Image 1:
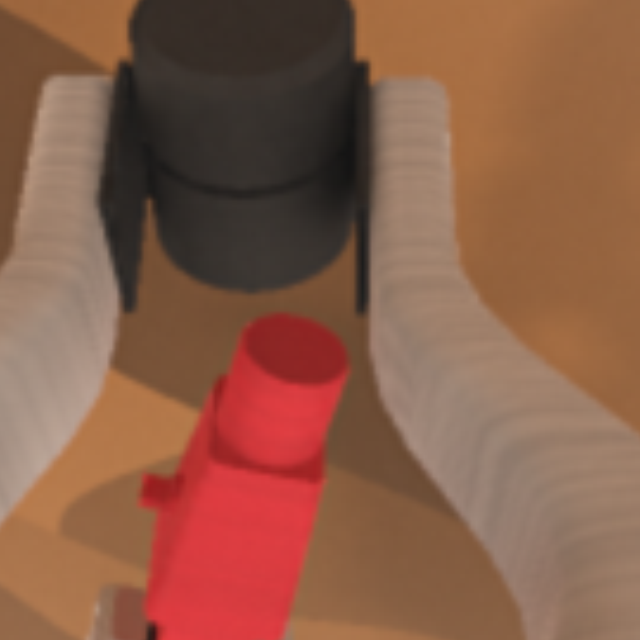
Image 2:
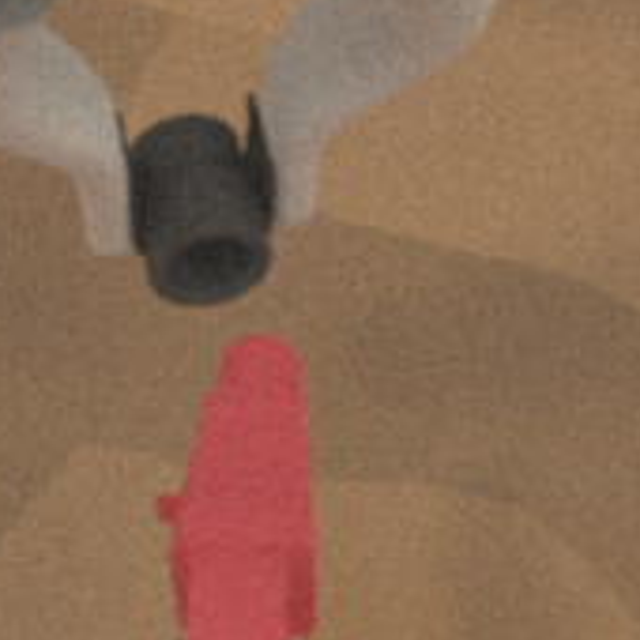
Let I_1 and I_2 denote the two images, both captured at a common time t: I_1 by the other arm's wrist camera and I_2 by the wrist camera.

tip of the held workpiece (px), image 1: x=296, y=348
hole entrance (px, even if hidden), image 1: x=254, y=218
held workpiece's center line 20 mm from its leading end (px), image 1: x=249, y=483
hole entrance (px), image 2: x=211, y=269
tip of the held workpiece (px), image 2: x=261, y=364
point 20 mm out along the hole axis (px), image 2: x=240, y=388
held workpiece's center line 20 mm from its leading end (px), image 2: x=252, y=482
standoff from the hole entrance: 17.8 mm
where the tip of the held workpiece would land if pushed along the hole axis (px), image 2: x=233, y=260
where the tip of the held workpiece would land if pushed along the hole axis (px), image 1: x=290, y=229
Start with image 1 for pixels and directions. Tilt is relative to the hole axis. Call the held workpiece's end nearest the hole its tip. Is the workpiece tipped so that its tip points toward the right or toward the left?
Its tip points toward the right.
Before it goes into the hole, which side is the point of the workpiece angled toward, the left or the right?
It's angled toward the right.
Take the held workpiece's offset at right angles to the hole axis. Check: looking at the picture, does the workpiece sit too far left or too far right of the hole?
Too far right
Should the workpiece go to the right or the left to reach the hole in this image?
The left
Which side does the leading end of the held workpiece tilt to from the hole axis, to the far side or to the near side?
far side
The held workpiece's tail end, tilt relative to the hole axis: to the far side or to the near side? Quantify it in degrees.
12° to the near side
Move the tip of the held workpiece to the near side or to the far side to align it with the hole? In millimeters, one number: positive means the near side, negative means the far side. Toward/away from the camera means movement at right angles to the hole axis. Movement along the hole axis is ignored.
-1.5
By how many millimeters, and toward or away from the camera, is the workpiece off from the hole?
1.5 mm toward the camera.
